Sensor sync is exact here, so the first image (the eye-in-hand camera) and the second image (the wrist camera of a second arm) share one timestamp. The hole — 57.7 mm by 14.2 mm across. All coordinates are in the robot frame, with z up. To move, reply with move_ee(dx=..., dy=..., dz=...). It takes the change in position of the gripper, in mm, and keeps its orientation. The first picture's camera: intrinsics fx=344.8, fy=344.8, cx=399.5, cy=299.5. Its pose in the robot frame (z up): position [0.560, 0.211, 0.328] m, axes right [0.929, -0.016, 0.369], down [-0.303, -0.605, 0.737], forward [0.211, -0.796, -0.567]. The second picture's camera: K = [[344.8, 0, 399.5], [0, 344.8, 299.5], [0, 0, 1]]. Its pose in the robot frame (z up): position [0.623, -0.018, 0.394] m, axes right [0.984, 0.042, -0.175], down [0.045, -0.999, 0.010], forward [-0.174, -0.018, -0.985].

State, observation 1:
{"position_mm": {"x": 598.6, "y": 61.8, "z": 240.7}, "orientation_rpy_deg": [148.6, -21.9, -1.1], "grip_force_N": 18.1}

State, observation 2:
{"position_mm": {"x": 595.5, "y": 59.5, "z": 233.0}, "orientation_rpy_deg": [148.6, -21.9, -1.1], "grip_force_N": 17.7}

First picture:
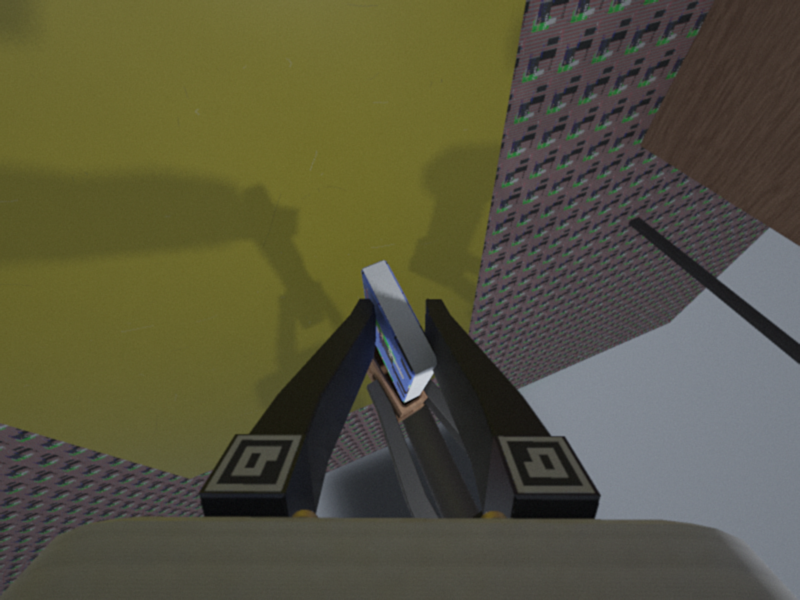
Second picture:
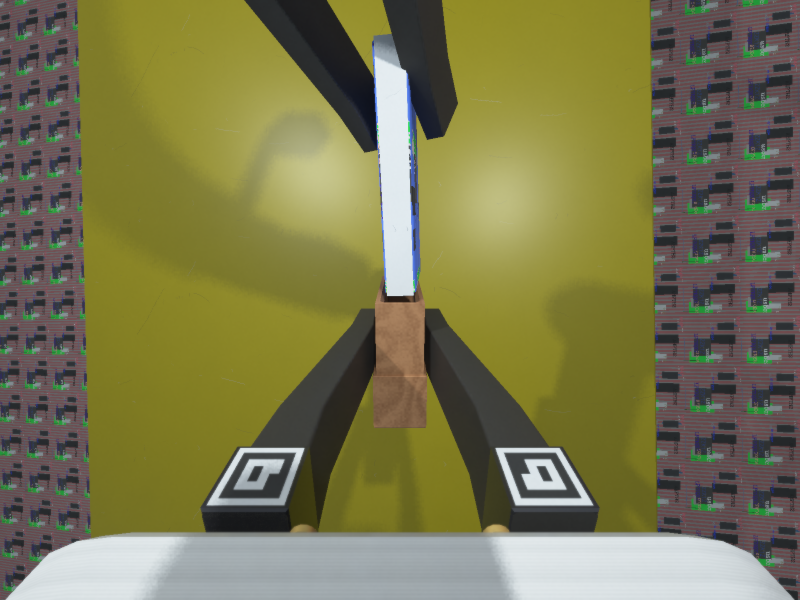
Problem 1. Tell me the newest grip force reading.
17.7 N
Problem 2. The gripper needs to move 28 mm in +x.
move_ee(dx=28.0, dy=0.0, dz=0.0)
